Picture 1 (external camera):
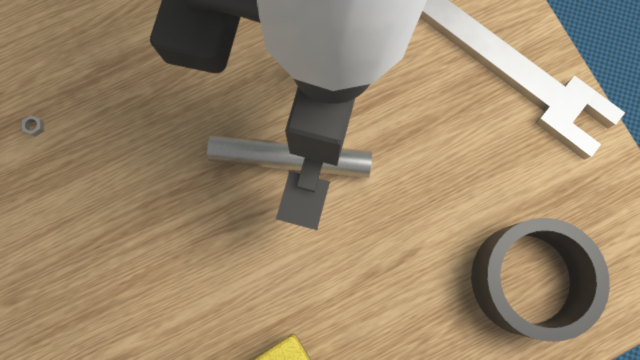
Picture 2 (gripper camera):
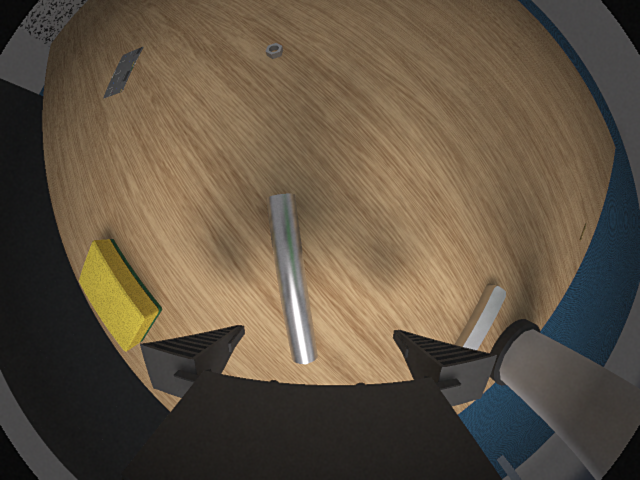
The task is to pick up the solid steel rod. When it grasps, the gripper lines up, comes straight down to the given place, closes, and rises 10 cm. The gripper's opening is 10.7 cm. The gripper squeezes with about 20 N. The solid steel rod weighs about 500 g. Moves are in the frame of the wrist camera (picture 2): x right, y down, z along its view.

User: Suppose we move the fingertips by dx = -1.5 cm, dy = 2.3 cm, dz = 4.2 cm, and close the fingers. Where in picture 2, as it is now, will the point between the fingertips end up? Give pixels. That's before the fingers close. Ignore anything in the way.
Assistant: (301, 338)

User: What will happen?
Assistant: It swings in the fingers, since they grip too far from its center of mass.

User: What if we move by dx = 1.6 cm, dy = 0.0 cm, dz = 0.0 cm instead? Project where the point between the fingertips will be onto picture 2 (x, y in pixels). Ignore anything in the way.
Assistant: (341, 334)

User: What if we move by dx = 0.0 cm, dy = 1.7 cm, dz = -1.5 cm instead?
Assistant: (318, 366)

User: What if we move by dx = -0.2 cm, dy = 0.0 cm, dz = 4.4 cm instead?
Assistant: (316, 315)

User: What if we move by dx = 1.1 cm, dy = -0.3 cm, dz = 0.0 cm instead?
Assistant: (335, 330)

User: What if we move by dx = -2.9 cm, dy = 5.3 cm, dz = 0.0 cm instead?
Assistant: (282, 392)

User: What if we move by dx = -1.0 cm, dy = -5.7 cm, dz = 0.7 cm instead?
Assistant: (303, 253)

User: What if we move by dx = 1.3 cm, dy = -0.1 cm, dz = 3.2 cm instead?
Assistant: (334, 318)
